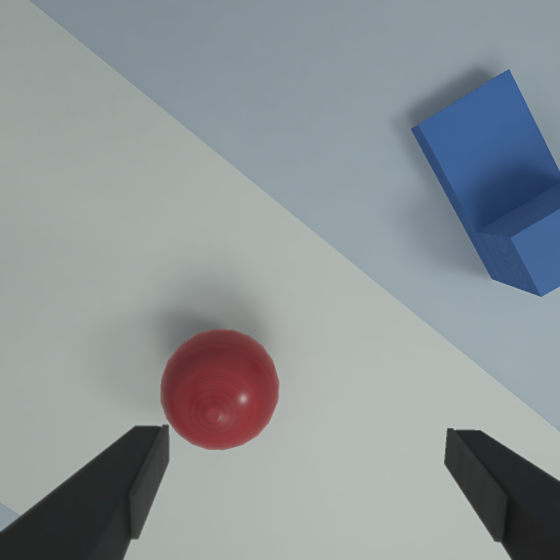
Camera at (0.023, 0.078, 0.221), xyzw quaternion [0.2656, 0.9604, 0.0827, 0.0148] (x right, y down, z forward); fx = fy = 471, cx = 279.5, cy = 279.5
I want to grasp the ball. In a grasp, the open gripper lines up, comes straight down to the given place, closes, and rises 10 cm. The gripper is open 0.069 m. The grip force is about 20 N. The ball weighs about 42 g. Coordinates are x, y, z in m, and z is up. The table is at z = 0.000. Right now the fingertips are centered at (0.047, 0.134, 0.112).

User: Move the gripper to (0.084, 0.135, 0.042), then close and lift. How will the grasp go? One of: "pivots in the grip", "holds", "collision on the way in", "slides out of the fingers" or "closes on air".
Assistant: slides out of the fingers

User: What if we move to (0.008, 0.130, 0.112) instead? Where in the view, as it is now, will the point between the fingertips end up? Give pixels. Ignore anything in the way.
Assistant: (434, 354)

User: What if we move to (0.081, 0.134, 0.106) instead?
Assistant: (193, 497)

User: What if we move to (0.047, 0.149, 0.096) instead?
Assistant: (330, 458)

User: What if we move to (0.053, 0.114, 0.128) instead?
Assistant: (241, 422)

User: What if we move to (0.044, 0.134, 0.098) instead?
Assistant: (312, 414)

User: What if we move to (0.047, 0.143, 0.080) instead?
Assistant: (315, 417)
